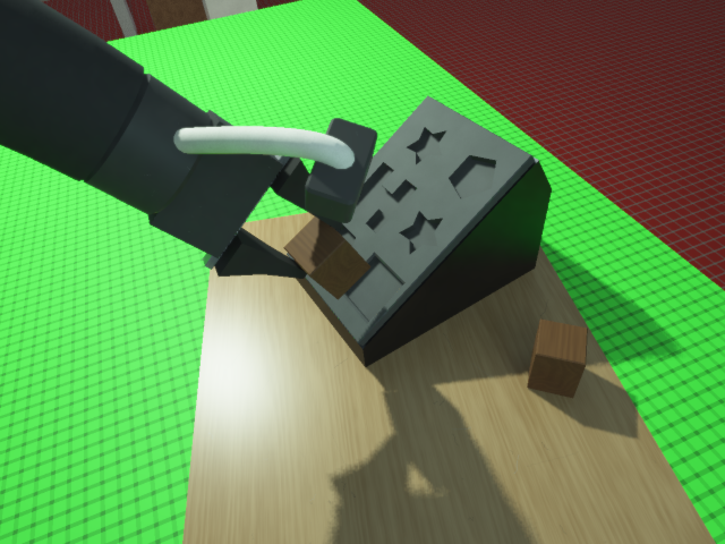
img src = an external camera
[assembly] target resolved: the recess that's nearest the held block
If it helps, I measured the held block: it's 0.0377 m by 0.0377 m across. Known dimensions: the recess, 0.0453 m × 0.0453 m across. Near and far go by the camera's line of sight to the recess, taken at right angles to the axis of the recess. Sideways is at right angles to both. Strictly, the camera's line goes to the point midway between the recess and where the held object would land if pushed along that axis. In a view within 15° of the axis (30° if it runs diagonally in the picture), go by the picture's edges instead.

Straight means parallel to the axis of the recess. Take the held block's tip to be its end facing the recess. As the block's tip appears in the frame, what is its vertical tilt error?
Tip tilted down
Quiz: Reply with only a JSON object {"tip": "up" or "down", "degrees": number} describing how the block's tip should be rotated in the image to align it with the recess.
{"tip": "up", "degrees": 5.3}
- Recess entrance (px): (370, 287)
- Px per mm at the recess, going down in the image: 1.1
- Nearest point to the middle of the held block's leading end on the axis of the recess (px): (344, 268)
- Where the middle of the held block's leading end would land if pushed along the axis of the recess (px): (368, 288)
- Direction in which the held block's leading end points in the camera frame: [0.37, 0.40, 0.84]
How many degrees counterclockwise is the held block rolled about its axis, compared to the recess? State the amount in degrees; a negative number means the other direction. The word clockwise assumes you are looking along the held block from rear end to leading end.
1.7
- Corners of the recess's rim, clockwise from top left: (374, 254), (402, 283), (367, 321), (341, 290)
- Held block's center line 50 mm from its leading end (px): (313, 243)
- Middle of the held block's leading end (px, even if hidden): (341, 270)
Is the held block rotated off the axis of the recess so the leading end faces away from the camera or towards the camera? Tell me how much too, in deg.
Away, 6.7°
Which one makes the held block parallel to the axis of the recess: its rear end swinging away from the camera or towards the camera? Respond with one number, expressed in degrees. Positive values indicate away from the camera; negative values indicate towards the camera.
6.7
